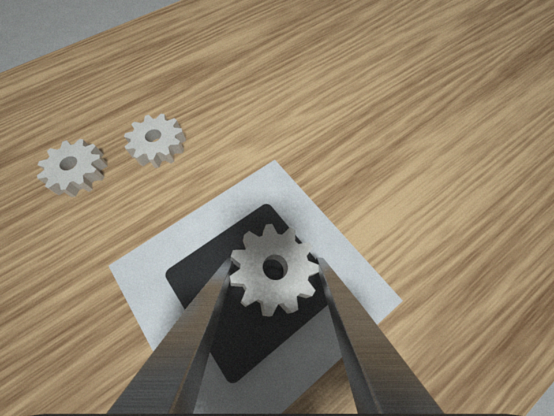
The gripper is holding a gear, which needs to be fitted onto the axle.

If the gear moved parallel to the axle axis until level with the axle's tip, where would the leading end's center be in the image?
(272, 273)
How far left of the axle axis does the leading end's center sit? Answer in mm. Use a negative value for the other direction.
0
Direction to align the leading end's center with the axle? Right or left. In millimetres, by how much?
0 mm
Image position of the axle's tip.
(271, 278)
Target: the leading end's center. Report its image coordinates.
(271, 271)
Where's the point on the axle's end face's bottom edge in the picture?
(271, 288)
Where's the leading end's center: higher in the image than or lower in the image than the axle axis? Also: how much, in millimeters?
Higher, 3 mm
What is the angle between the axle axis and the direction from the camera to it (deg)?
11 degrees
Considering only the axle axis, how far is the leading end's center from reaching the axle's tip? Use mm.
Unclear from nearly end-on: roughly 1 to 21 mm. A side view would help.
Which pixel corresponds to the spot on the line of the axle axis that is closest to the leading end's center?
(271, 276)
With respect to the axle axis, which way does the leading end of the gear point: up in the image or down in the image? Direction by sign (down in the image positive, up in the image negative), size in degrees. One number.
-2
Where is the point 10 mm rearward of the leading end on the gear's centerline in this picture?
(274, 268)
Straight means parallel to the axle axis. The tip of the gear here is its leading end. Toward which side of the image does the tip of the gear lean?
Left
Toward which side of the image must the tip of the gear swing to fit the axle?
Right
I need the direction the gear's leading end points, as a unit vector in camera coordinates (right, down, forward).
[-0.16, 0.37, 0.92]
